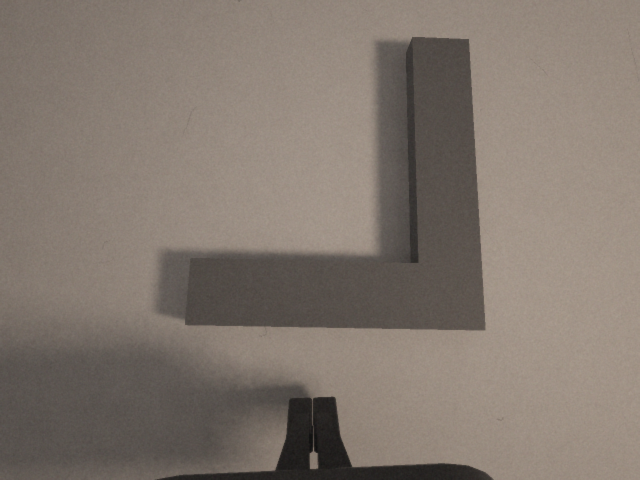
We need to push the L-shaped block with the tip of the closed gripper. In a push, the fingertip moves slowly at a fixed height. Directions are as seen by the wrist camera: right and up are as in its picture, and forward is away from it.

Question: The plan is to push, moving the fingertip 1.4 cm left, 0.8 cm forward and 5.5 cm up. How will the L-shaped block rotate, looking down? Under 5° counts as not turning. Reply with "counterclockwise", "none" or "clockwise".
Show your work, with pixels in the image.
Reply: The push goes from (312, 405) to (281, 270).
In the image, it goes mostly up.
The center of mass is at (387, 223).
The push's line passes left of the center of mass.
Pushing up, left of the center of mass, turns it clockwise.
Answer: clockwise

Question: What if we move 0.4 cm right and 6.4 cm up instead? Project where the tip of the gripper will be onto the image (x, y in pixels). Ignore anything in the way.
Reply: (321, 250)
